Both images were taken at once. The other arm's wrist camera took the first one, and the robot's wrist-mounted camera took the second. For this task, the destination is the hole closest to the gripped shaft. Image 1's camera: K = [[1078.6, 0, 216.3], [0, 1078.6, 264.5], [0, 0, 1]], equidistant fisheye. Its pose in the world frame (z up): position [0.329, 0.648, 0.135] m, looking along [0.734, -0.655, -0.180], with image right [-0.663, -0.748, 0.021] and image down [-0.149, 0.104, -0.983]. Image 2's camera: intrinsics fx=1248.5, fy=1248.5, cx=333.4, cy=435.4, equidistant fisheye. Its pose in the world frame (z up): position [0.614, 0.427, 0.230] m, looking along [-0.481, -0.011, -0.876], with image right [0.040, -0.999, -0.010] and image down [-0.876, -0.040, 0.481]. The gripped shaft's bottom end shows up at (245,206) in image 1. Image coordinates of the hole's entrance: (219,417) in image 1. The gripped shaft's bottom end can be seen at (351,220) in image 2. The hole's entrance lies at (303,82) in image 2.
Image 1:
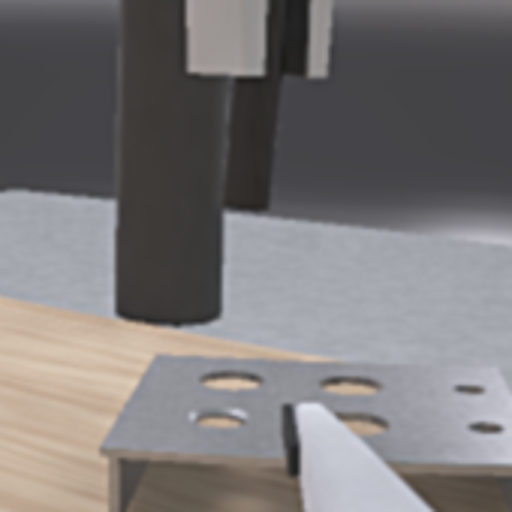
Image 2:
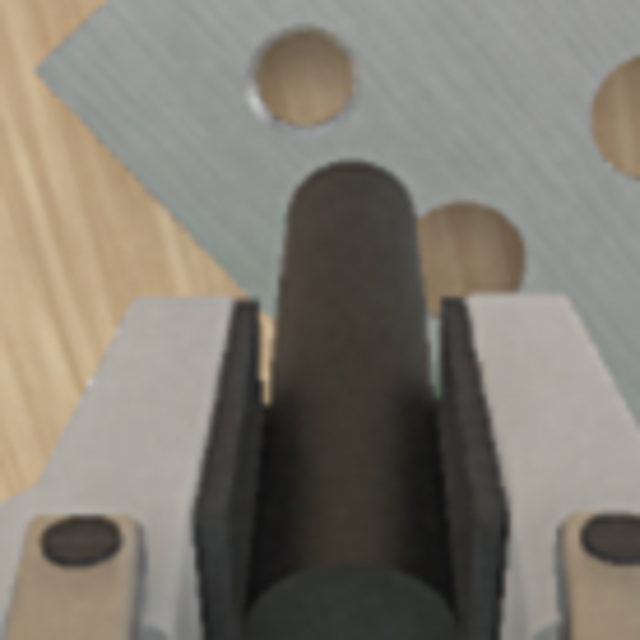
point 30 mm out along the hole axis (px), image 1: (221,324)
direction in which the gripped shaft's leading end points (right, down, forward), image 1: [-0.09, 0.96, 0.25]
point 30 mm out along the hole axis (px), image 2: (297,128)
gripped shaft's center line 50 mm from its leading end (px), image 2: (351,479)
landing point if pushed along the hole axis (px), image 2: (349,91)
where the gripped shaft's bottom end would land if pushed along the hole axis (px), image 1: (240,413)
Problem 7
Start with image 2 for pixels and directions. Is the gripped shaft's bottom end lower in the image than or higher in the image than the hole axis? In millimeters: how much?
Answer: lower, 2 mm
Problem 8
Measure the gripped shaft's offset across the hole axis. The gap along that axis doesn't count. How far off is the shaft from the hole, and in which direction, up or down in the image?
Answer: 2 mm down
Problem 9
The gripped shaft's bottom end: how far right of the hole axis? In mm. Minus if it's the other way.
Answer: 8
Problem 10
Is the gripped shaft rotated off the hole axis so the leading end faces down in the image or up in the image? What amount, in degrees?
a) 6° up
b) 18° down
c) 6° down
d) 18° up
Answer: a
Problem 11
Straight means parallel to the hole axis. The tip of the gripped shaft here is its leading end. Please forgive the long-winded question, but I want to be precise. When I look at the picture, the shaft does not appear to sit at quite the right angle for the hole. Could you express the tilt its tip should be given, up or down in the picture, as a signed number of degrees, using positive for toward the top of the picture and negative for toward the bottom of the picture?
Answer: -6°
